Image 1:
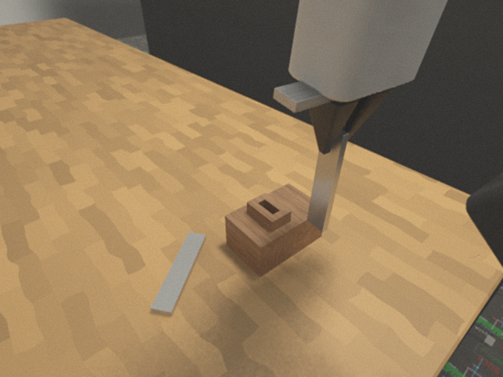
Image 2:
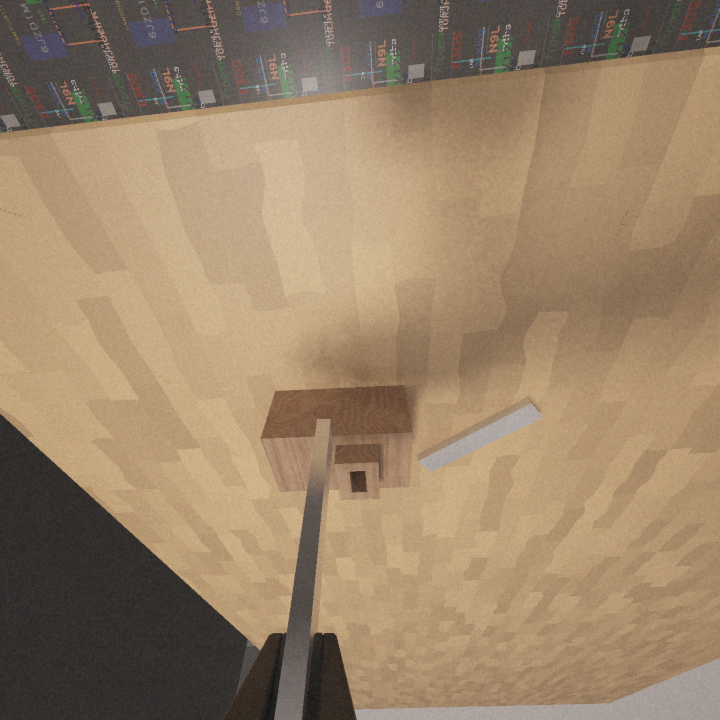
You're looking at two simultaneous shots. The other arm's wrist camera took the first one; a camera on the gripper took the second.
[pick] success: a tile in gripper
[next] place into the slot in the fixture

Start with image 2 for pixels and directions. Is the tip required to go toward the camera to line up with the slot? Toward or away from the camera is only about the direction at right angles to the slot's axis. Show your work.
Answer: Image 2: tip at (325, 432), slot at (358, 482)
Image 1: tip at (316, 224), slot at (268, 206)
Let g be the gap along the axis, d the offset away from image 2's camera, and s the offset to the right in image 2
s ≈ -16.2 mm
In image 2 it looks -19.5 mm out along the axis: 0.85 g + 0.53 d + 0.03 s = -19.5
In image 1 it looks 37.0 mm across the axis (right is positive): -0.6 d - 0.8 s = 37.0
Solving: g = 2.6 mm, d = -40.1 mm
Final answer: No
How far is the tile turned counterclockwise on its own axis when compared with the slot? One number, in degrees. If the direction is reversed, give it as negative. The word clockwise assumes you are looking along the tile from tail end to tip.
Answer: -3
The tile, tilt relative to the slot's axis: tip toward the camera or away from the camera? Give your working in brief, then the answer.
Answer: If it were straight, the tile would be seen about 50° from end-on
It's seen about 48° from end-on
Its tail end leans 50 - 48 = 2° toward the camera, so its tip points away from the camera
Final answer: Away
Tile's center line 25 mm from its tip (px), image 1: (321, 199)
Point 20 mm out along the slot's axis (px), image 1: (269, 187)
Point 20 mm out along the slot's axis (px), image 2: (358, 522)
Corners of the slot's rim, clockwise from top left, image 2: (349, 471), (365, 471), (366, 492), (352, 492)
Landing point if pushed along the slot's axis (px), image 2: (325, 427)
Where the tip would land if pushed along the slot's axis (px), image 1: (316, 227)
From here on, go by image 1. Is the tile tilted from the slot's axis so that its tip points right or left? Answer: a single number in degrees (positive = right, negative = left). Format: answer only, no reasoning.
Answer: -1
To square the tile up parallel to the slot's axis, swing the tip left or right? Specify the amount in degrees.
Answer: 1° right
